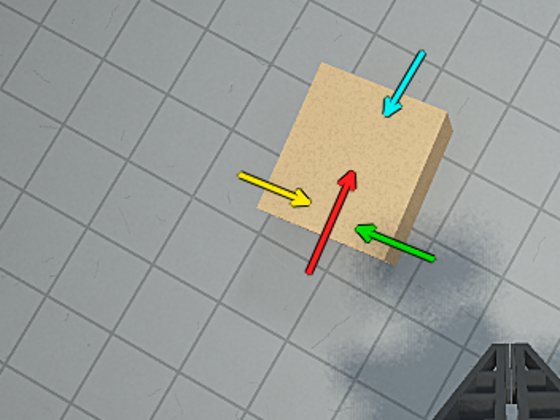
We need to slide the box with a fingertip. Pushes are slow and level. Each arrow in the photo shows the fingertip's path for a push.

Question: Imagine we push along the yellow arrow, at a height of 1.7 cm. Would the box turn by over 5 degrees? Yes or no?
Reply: Yes
